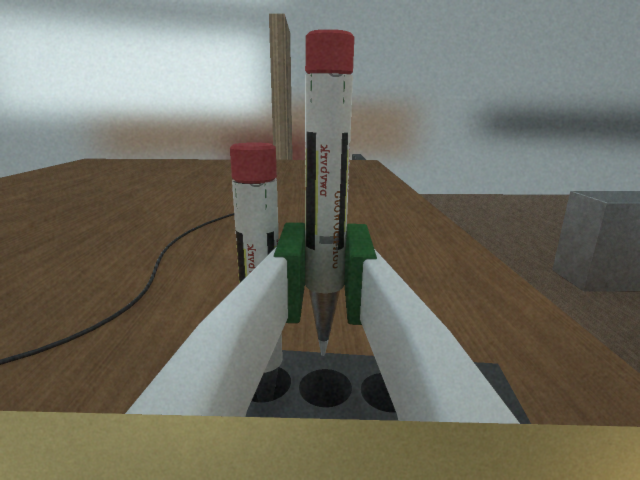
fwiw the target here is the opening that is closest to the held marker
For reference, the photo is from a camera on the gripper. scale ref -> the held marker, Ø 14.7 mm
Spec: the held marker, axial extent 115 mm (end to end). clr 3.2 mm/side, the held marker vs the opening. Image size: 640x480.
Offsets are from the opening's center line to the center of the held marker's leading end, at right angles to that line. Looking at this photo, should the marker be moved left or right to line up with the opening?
It should be moved right.

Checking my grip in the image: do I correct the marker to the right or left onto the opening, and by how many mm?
Right, 1.1 mm

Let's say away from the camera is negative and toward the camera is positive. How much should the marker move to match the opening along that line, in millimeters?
+5.0 mm

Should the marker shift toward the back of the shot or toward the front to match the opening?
Toward the front

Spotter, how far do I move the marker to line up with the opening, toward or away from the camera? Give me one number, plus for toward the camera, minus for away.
+5.0 mm
